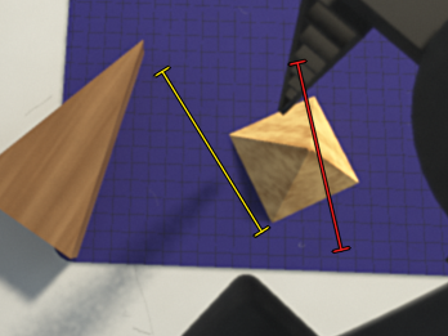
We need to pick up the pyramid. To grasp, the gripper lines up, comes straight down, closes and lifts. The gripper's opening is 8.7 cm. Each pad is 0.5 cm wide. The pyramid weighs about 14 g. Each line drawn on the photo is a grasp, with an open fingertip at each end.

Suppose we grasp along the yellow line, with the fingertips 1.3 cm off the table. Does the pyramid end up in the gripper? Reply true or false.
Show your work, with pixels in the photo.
Open fingertips: (162, 71) and (261, 231)
Way in: clear.
Between the pads: nothing. They close 1.6 cm to the side of it.
Answer: false
